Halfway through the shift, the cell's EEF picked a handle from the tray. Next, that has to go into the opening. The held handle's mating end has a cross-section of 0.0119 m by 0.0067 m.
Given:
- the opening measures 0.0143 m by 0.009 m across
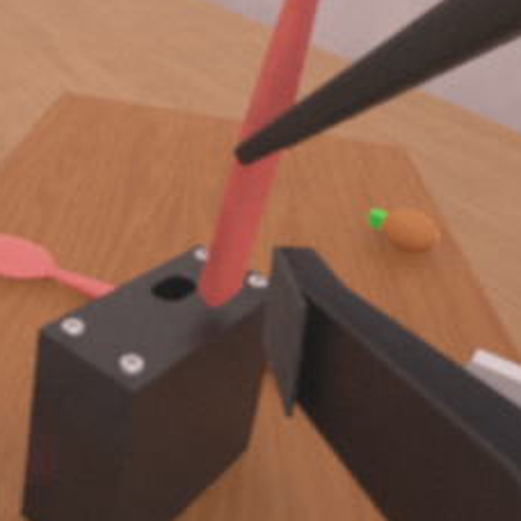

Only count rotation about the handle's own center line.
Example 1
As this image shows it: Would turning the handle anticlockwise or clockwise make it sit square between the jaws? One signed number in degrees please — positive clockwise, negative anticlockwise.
-11
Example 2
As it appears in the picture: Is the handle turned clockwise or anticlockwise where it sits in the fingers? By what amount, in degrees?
11° clockwise
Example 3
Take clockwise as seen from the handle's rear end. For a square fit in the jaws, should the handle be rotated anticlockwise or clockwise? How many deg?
11° anticlockwise
